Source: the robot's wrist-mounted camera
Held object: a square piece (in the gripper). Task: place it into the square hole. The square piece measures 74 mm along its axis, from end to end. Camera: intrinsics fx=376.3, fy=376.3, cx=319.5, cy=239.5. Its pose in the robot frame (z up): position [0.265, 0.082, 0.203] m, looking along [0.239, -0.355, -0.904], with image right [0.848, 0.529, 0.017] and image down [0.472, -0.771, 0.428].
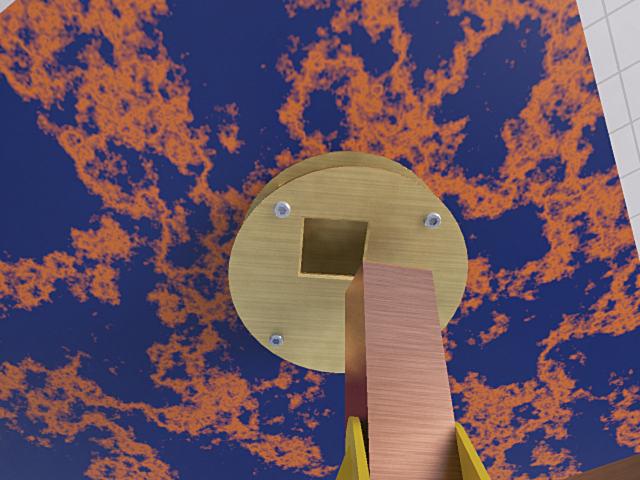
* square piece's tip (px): [385, 279]
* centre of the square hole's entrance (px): [333, 249]
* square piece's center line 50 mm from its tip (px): [395, 423]
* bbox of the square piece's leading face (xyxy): [348, 260, 426, 296]
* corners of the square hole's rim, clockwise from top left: [304, 218], [368, 223], [360, 278], [300, 274]
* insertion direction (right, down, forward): [-0.02, -0.43, 0.90]
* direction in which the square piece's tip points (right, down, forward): [0.04, -0.82, 0.57]
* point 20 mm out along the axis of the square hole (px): [336, 273]
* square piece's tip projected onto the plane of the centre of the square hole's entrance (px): [376, 253]
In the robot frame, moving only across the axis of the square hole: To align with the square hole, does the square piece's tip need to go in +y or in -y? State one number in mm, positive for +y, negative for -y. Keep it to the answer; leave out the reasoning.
-8.3
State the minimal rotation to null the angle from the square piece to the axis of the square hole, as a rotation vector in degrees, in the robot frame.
[-27, -13, 0]
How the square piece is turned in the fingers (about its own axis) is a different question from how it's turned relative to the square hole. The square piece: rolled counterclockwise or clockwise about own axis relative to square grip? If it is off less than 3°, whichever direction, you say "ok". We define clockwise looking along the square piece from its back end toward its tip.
clockwise
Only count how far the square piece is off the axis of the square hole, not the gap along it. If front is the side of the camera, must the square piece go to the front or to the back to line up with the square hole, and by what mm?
To the front, 6.3 mm.
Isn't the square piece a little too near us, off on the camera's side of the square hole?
No
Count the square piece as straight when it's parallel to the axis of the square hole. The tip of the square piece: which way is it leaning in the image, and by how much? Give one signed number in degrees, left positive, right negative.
-10°
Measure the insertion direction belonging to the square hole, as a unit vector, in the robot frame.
[0.00, 0.00, -1.00]
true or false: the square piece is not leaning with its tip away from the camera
true
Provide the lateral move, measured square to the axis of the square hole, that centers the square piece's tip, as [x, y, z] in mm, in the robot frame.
[-17.1, -8.3, 0.0]
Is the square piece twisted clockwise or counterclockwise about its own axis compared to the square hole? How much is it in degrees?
clockwise, 6°
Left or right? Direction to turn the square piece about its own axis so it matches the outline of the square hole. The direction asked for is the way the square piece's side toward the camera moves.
left
